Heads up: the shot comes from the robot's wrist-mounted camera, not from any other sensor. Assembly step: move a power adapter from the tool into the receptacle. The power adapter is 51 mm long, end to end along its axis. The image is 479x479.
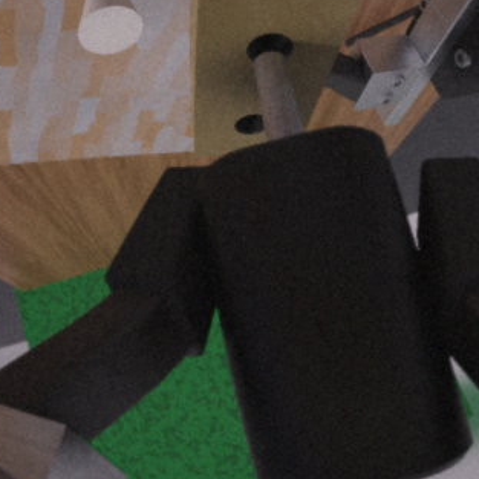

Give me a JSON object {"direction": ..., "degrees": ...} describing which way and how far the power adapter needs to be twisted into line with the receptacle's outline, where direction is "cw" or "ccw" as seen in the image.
{"direction": "cw", "degrees": 19}

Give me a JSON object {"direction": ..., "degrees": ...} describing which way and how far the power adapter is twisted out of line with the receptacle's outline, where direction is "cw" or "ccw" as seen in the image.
{"direction": "ccw", "degrees": 19}

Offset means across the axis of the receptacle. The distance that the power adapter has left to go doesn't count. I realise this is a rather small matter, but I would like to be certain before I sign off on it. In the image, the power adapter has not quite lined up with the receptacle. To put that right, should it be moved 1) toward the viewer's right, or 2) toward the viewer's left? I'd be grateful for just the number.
2

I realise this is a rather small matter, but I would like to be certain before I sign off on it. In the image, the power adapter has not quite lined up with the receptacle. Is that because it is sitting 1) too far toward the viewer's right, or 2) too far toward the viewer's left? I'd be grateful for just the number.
1

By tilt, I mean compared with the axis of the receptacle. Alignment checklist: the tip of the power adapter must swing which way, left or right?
right
